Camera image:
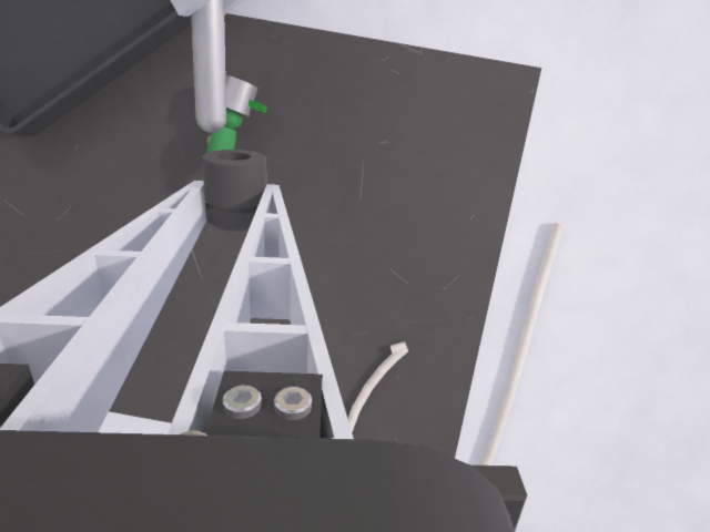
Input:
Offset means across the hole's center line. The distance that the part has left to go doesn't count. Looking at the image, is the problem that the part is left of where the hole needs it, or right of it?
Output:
It's left of it.

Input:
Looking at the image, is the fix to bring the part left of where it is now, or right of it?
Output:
The fix is to bring it right.

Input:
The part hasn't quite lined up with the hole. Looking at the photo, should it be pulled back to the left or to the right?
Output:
It should be pulled back to the right.

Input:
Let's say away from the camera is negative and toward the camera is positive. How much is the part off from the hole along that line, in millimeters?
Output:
-4.9 mm

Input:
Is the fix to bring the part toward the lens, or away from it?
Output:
Toward the lens, 4.9 mm.
